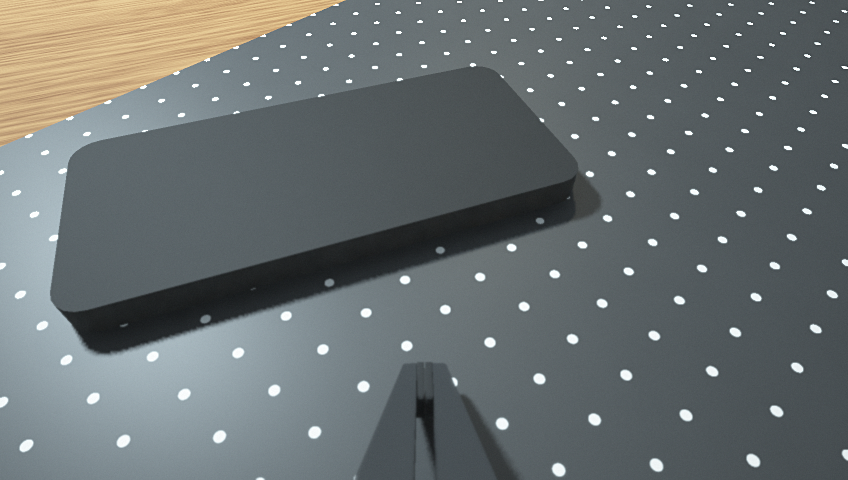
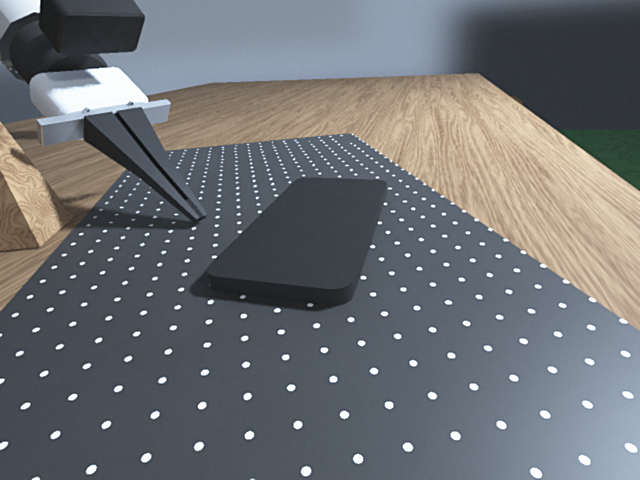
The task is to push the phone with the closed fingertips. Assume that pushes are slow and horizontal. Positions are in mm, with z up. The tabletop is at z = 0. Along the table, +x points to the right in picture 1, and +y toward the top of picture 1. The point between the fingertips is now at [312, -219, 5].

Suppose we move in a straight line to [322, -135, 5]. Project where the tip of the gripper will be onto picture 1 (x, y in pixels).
[453, 158]

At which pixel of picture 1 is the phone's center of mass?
[323, 171]

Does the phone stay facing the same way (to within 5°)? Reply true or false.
false
